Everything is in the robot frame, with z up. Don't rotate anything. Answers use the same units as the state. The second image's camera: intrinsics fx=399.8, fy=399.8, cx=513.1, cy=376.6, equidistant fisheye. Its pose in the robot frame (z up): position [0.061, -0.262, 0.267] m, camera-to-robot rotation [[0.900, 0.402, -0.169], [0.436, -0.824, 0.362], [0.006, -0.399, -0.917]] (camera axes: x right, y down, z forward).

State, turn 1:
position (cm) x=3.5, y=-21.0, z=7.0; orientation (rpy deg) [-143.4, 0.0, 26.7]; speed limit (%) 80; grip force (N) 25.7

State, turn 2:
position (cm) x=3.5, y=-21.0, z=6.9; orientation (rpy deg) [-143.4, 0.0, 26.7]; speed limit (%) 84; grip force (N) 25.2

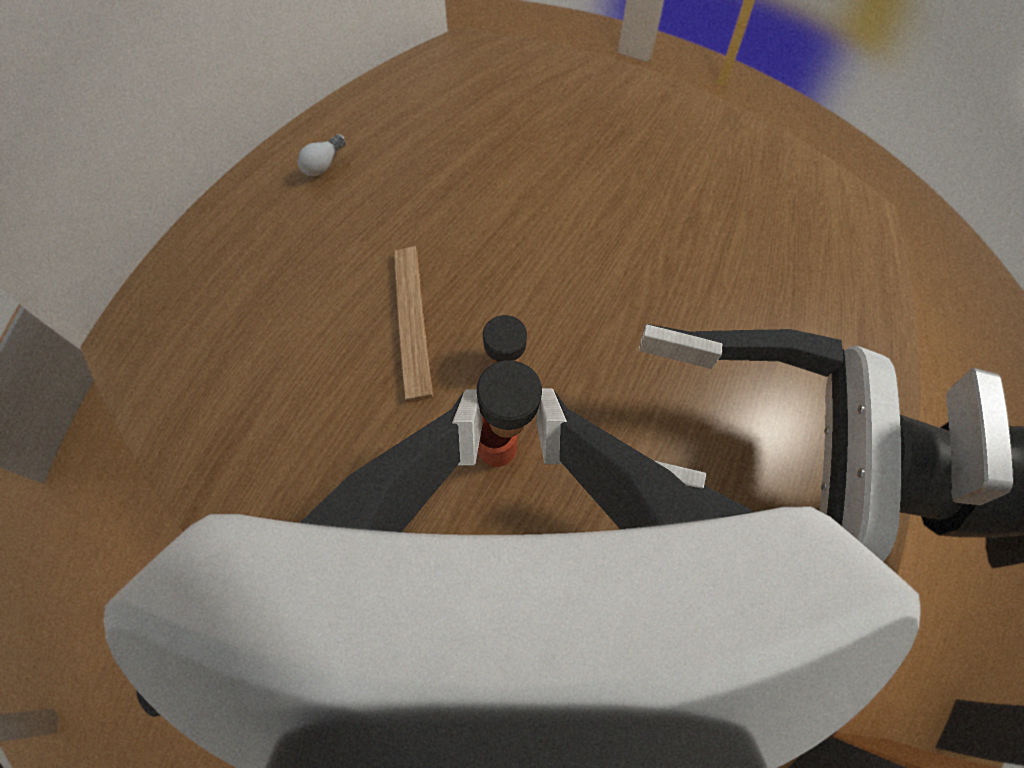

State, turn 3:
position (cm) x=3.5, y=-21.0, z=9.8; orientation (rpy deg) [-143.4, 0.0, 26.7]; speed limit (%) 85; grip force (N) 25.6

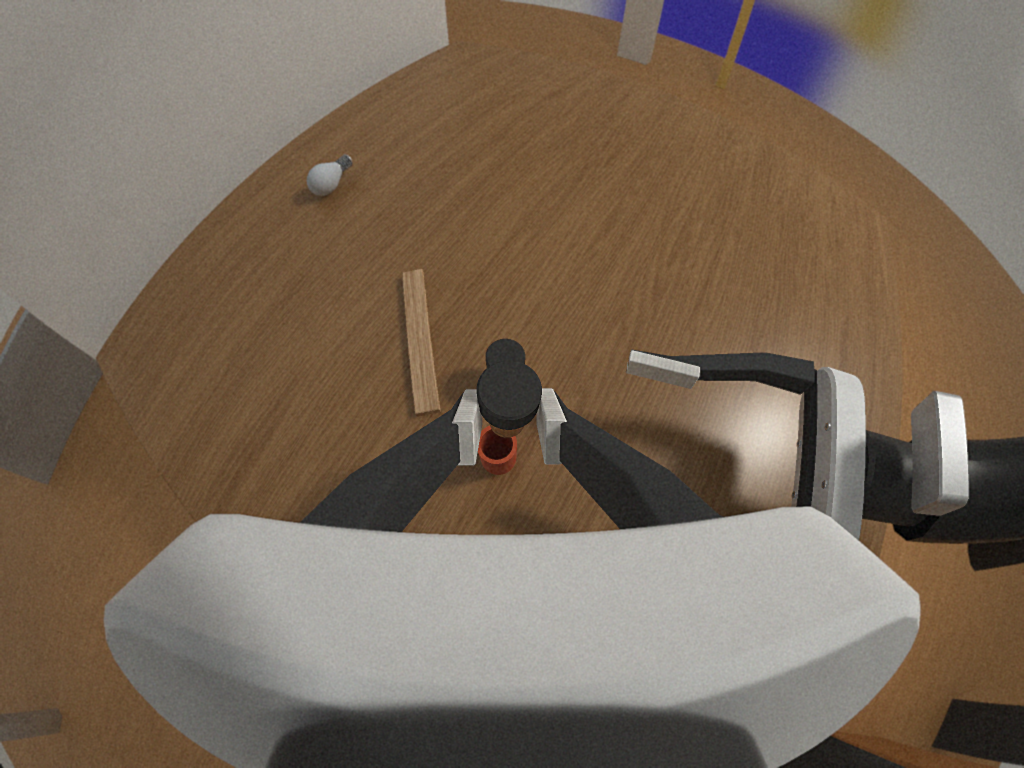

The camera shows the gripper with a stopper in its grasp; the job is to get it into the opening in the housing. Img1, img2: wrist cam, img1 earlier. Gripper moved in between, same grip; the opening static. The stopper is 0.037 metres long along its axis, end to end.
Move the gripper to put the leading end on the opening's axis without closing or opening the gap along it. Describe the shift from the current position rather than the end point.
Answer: x=-0.6, y=-0.3, z=0.0

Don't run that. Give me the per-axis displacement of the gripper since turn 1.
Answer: x=0.0, y=0.0, z=2.8

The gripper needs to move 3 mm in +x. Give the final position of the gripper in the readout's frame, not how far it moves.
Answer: x=3.8, y=-21.0, z=9.8
